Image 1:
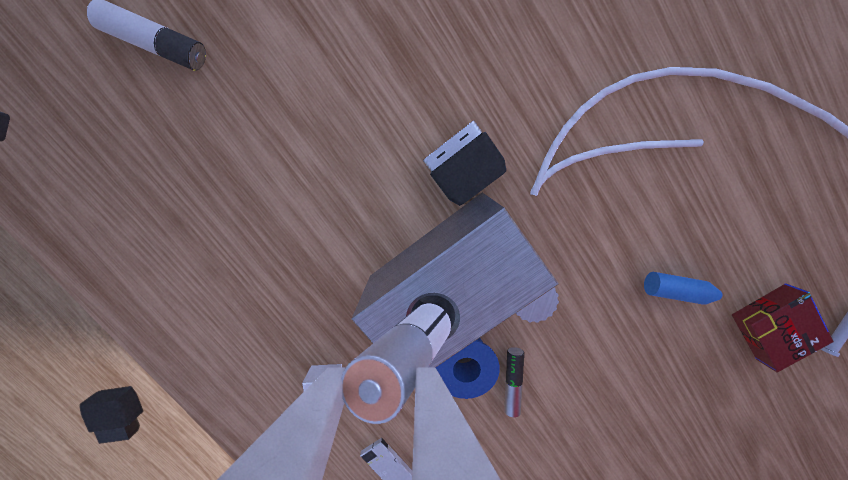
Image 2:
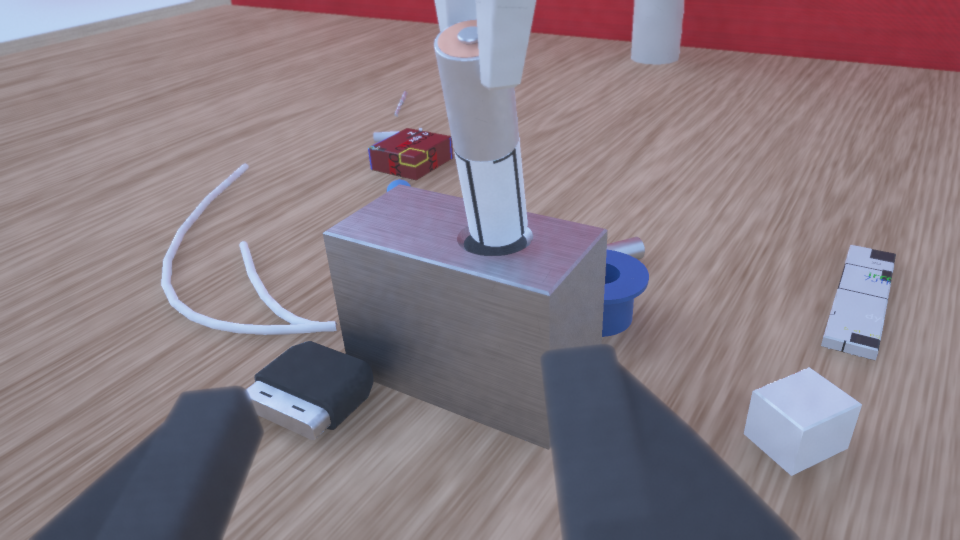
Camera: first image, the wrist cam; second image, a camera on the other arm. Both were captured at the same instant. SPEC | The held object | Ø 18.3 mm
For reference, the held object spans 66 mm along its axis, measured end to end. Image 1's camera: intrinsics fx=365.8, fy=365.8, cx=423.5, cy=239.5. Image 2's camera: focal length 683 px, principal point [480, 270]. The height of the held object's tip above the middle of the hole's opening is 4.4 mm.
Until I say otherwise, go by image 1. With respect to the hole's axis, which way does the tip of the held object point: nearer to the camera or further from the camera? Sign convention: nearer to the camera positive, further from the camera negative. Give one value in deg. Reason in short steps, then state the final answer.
Tip at [430, 324]
50 mm back along its center line: [390, 368]
If it were straight, that would be at [433, 400]
The difference has a component of 28.4 px nearer to the camera
At about 2.92 px/mm, that's 28.4 / 2.92 = 9.7 mm
Its rear end leans asin(9.7 / 50) = 11° that way, so its tip points further from the camera
So: -11

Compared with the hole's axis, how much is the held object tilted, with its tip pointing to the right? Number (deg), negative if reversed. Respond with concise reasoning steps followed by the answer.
Tip at [430, 324]
50 mm back along its center line: [390, 368]
If it were straight, that would be at [433, 400]
The difference has a component of 40.9 px to the left
At about 3.31 px/mm, that's 40.9 / 3.31 = 12.4 mm
Its rear end leans asin(12.4 / 50) = 14° that way, so its tip points to the right
So: 14
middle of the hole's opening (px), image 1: [433, 318]
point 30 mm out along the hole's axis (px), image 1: [435, 354]
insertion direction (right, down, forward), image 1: [0.00, -0.23, 0.97]
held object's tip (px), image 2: [498, 225]
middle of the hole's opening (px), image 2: [495, 236]
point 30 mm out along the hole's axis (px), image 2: [491, 147]
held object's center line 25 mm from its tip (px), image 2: [489, 164]
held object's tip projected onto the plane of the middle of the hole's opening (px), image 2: [498, 238]
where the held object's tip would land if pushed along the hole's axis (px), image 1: [430, 319]

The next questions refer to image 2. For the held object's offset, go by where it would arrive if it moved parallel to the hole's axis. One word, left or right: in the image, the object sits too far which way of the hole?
right

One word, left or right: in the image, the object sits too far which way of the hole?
right

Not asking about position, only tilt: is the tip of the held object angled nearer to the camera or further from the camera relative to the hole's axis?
further

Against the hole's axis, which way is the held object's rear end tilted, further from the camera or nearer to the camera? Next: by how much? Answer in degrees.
18° nearer

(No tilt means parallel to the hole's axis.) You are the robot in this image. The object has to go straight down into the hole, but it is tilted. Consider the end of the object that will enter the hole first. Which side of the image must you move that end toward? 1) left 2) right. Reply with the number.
1

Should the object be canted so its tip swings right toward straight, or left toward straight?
Left

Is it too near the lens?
Yes

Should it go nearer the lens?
No
